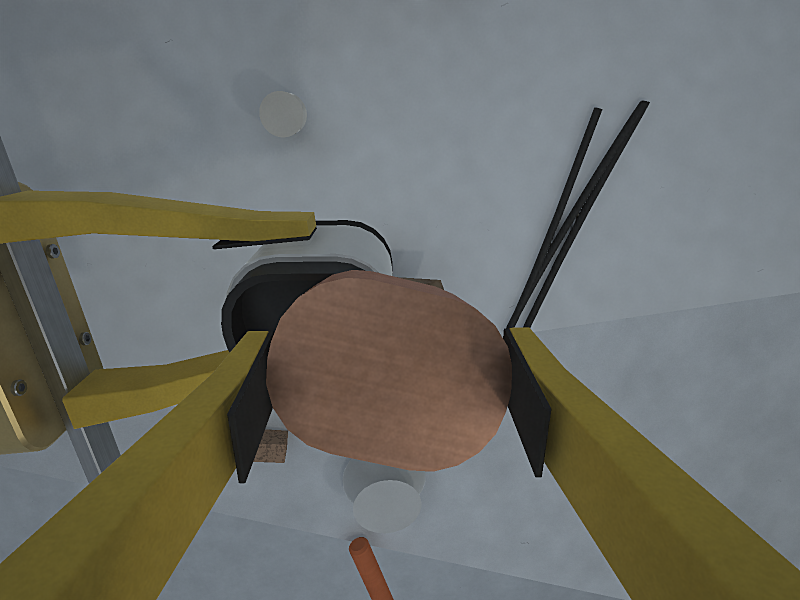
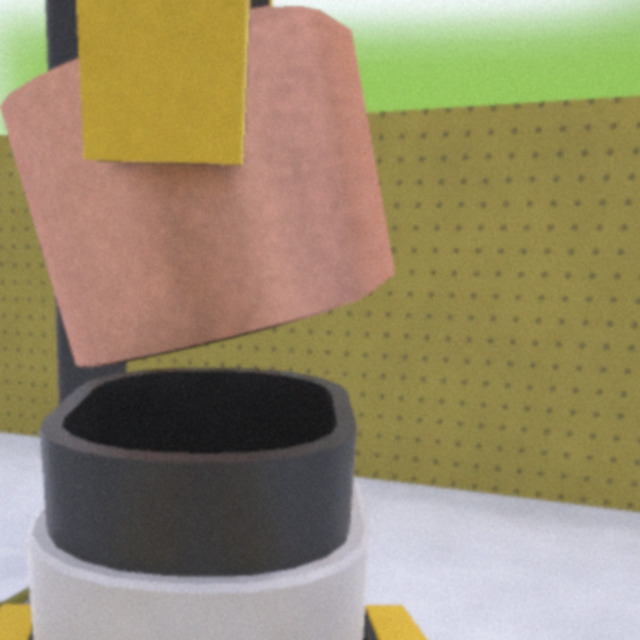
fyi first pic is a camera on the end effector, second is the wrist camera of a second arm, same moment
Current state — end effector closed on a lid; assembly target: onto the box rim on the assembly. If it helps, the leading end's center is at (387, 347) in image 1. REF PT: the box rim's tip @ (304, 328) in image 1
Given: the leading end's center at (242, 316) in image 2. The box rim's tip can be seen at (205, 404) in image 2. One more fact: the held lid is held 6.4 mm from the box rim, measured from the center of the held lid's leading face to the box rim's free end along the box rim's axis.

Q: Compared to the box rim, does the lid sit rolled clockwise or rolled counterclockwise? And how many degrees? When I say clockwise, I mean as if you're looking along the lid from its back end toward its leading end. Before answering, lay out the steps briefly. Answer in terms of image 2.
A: Across its leading end, its midline runs from (117, 344) to (384, 283)
Matched to the box rim, that would run from (106, 350) to (385, 280)
So it's rolled about 14° clockwise
So: 14 degrees clockwise
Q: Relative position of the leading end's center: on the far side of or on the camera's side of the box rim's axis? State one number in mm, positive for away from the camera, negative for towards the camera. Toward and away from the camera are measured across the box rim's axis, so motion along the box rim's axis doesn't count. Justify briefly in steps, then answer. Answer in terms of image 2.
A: Image 2: leading end at (242, 316), box rim at (205, 404)
Image 1: leading end at (387, 347), box rim at (304, 328)
Let g be the gap along the axis, d the offset away from image 2's camera, and s the offset to the right in image 2
s ≈ 4.1 mm
In image 2 it looks 11.0 mm out along the axis: 0.98 g + 0.22 d = 11.0
In image 1 it looks 21.2 mm across the axis (right is positive): 0.89 d + 0.45 s = 21.2
Solving: g = 6.3 mm, d = 21.7 mm
So: 21.7
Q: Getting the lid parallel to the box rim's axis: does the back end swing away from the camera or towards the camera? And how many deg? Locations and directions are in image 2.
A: 3 degrees towards
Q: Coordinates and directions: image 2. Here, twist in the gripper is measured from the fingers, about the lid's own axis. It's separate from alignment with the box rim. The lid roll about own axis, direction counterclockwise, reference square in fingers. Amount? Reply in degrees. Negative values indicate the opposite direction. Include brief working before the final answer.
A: Across its leading end, its midline runs from (117, 344) to (384, 283)
Square in the fingers, that would run from (106, 350) to (386, 280)
So it's rolled about 14° clockwise
So: -14
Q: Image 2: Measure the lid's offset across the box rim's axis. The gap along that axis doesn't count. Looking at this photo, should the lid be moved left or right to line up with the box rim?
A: It should be moved left.
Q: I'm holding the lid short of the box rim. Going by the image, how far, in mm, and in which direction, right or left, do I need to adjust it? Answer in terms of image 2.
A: 4.1 mm, left
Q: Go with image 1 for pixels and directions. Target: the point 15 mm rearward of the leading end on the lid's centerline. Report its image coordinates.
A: (389, 361)
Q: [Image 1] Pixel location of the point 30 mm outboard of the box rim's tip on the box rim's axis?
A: (281, 389)
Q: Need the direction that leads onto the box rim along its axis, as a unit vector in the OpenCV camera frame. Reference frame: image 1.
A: [-0.03, -0.36, 0.93]
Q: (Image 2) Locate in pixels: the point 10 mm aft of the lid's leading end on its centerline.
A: (223, 234)
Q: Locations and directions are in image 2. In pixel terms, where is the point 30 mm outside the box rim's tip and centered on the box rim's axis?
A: (206, 86)
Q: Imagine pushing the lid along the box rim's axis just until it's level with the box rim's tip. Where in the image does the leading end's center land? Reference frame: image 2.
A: (241, 367)
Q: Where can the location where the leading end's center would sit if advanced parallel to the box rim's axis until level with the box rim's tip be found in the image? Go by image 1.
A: (387, 336)
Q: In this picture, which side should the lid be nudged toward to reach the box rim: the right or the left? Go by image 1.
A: It should be nudged toward the left.
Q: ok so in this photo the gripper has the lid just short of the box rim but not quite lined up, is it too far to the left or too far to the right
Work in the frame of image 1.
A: too far to the right
